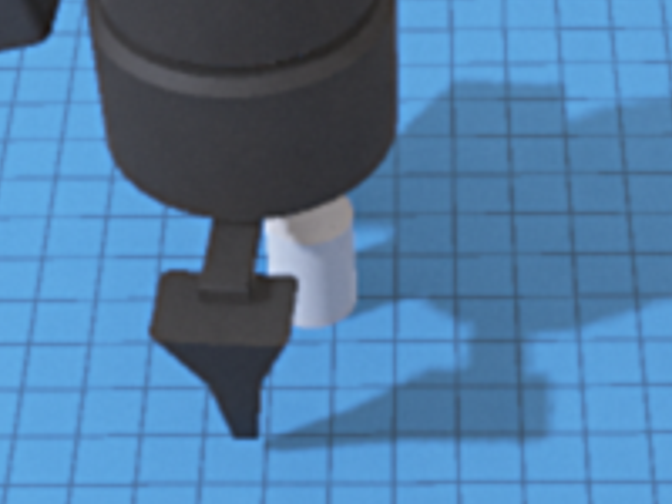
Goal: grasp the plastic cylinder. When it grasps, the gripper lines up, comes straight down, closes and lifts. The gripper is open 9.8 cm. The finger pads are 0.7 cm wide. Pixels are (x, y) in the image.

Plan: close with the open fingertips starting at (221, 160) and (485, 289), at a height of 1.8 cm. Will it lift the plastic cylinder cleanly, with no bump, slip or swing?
No
